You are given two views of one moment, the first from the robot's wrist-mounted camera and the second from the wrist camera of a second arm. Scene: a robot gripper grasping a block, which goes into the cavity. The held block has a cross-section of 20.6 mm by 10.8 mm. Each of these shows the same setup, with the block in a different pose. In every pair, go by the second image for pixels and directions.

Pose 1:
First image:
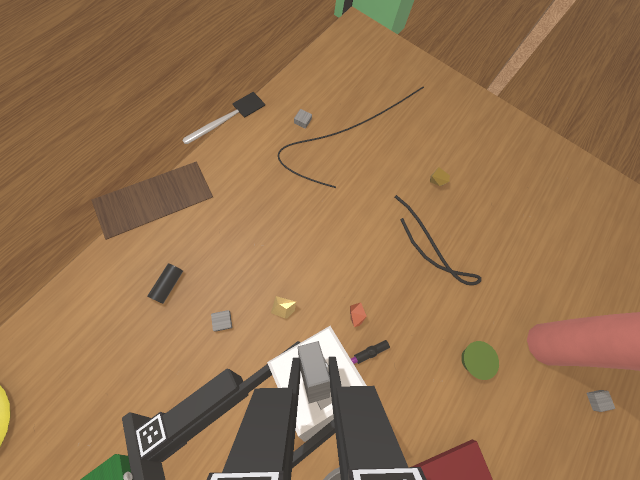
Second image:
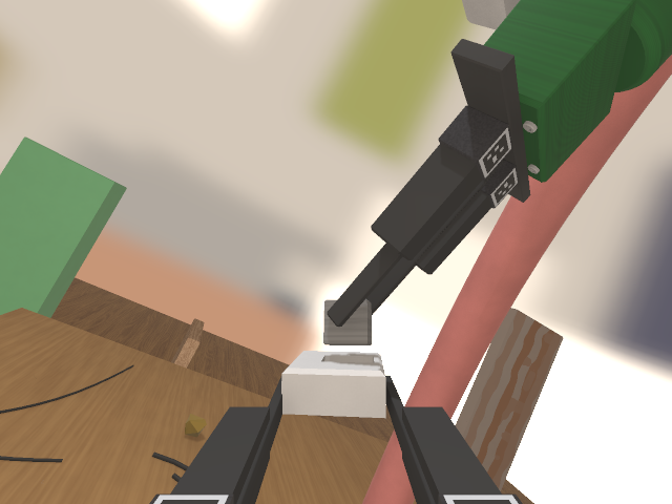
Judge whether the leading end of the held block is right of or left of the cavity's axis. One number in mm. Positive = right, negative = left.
-0.1
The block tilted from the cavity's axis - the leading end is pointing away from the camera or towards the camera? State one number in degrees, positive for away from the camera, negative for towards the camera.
-12
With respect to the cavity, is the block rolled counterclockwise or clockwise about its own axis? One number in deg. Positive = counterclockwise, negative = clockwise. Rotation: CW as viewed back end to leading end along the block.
-11
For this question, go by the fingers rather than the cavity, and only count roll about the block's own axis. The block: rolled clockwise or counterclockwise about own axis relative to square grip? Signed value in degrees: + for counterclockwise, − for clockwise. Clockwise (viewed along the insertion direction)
15
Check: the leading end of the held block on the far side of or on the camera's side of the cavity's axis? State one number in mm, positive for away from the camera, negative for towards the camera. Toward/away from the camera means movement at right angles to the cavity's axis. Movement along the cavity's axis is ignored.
-3.5
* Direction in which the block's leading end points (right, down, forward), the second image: [-0.01, 0.96, -0.29]

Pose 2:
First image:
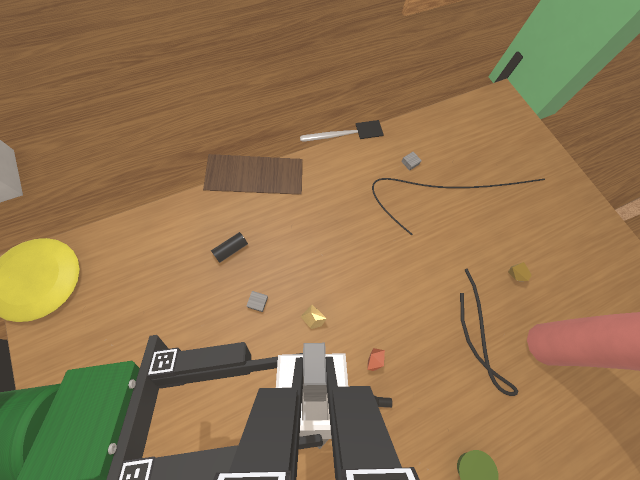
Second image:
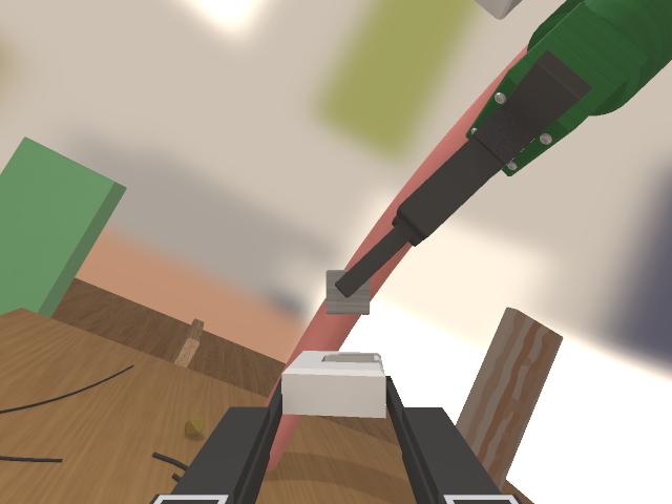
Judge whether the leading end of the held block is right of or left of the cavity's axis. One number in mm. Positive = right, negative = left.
0.0
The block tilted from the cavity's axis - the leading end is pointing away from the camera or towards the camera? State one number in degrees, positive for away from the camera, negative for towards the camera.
0
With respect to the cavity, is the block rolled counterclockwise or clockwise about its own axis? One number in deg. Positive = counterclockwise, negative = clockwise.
0
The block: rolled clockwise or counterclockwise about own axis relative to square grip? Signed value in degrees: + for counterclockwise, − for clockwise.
0
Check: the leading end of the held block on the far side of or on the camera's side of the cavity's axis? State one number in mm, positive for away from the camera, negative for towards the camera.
0.0
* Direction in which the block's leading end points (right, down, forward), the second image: [-0.01, 1.00, -0.09]

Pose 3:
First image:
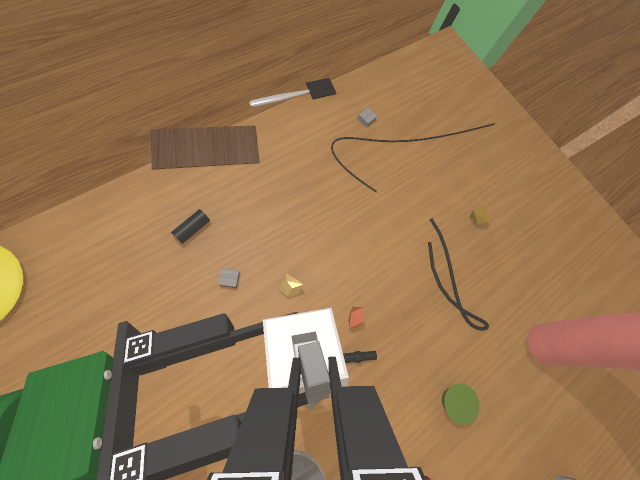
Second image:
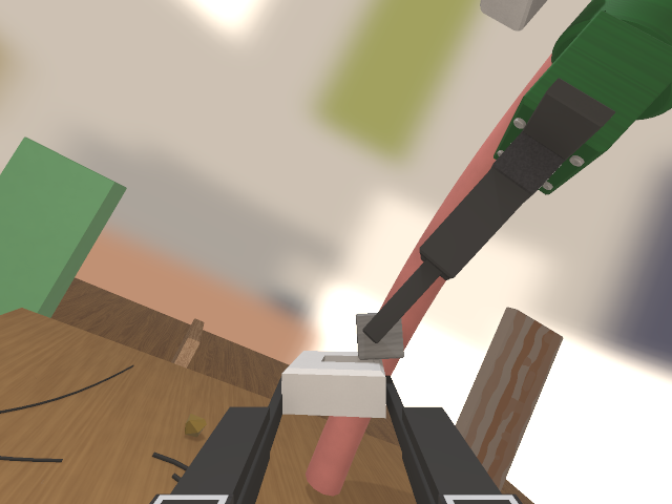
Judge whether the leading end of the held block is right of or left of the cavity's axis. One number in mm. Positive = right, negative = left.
15.1
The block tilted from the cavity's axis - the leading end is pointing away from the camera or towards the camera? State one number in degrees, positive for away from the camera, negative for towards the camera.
-2
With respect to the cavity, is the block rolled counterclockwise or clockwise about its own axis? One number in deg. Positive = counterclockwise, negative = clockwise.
4
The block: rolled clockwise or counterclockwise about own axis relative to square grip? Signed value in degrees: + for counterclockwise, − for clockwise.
14
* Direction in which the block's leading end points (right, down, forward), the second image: [0.05, 0.99, -0.14]

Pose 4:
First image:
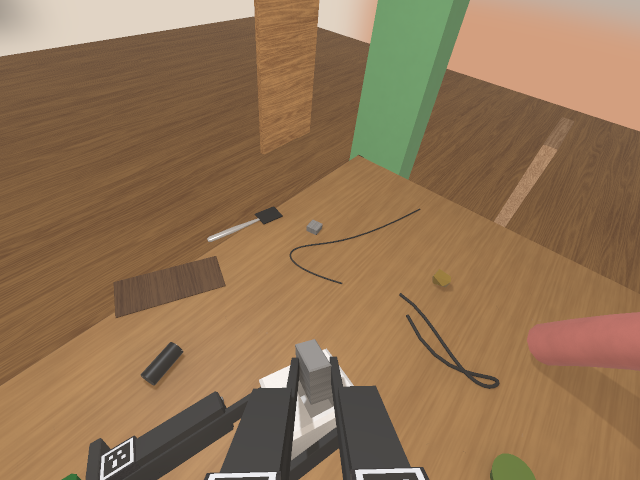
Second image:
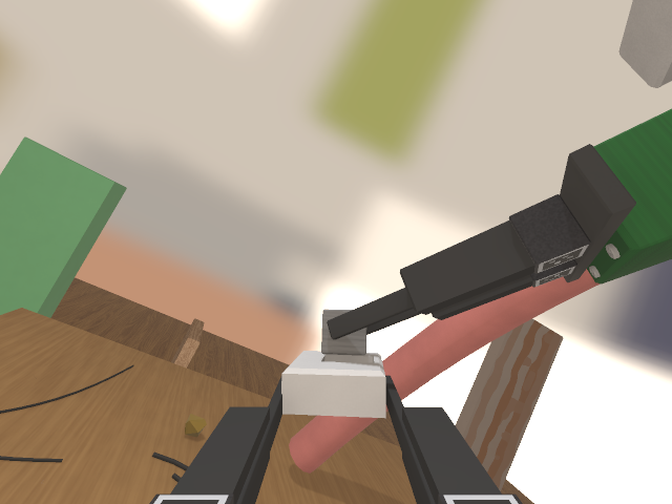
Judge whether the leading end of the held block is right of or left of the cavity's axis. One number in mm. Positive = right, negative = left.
-1.9
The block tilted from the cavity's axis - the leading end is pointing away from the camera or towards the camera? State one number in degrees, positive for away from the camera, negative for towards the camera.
-8
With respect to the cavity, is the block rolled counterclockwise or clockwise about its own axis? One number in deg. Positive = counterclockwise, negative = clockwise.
-2
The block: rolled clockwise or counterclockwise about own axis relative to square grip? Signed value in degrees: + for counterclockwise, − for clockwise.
21
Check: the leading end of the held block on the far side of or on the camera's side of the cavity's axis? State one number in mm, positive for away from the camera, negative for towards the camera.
0.9
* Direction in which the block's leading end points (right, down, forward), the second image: [-0.03, 0.97, -0.24]

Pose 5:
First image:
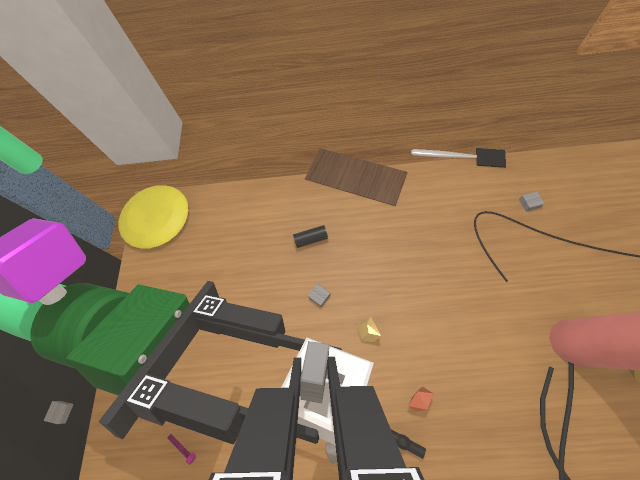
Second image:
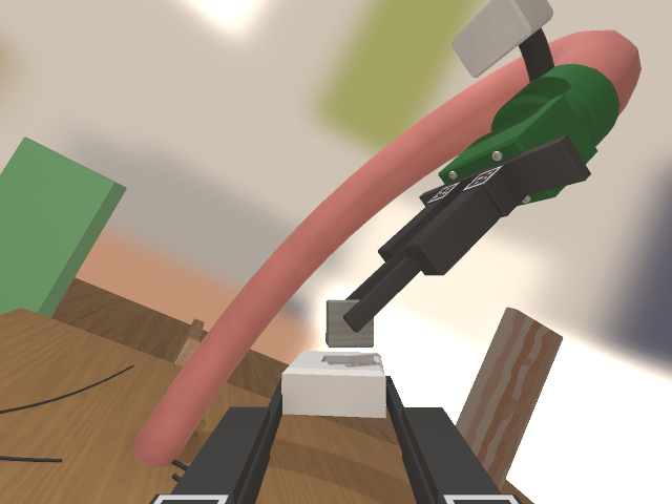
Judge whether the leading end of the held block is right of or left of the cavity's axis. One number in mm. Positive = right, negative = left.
0.5
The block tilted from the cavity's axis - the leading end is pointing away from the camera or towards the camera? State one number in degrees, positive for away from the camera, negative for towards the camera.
0
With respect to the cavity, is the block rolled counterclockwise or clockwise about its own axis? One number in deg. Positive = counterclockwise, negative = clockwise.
13
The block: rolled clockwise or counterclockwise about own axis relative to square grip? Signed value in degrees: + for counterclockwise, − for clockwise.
-11
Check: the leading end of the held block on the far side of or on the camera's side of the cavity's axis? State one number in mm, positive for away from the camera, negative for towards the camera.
-5.8
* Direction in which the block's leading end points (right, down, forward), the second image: [-0.01, 1.00, -0.09]
